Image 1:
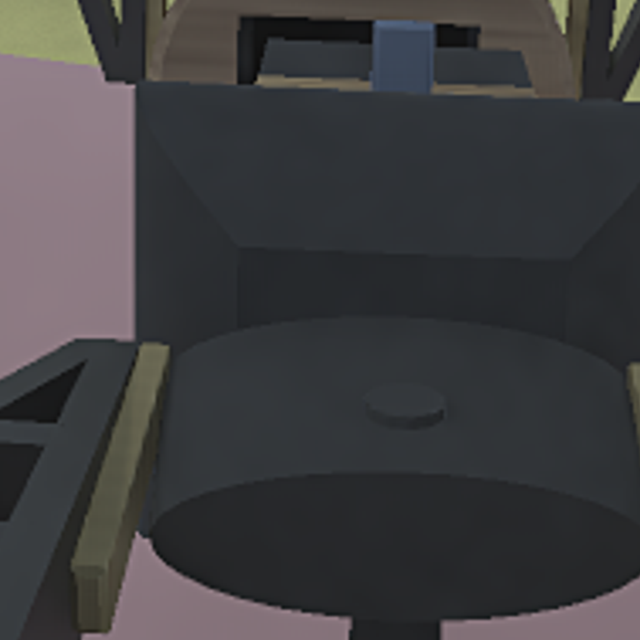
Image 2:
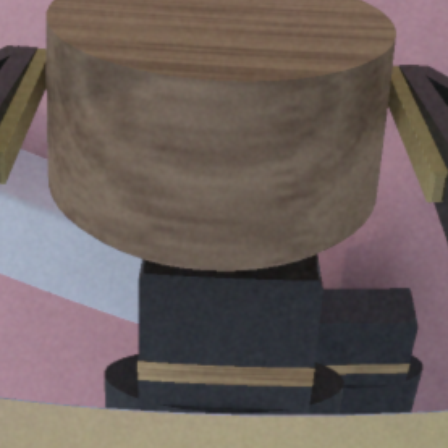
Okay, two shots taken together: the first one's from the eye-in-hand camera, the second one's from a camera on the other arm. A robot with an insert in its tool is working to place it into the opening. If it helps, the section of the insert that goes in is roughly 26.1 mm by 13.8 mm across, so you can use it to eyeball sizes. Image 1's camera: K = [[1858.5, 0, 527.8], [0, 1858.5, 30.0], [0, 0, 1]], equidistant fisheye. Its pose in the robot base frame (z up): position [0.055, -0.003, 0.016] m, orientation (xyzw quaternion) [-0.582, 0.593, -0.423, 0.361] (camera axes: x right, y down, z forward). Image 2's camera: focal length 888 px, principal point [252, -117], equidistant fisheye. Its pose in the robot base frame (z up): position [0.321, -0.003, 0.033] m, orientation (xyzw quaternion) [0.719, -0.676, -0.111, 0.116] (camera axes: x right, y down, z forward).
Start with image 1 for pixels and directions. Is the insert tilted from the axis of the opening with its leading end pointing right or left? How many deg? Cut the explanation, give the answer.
0°

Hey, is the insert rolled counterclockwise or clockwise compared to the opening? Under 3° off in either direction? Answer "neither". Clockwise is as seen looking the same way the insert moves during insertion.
neither
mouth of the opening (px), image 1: [356, 82]
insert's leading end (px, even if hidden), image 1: [391, 105]
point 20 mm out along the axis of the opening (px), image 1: [352, 133]
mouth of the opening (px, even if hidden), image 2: [208, 196]
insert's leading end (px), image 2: [231, 253]
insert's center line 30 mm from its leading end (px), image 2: [223, 400]
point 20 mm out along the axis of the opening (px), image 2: [202, 307]
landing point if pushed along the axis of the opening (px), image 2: [234, 198]
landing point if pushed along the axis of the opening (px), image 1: [391, 82]

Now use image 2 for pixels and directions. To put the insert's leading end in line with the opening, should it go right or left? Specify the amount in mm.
left, 4 mm

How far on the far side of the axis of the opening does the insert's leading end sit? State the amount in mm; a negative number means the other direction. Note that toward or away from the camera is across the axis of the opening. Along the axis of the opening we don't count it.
0
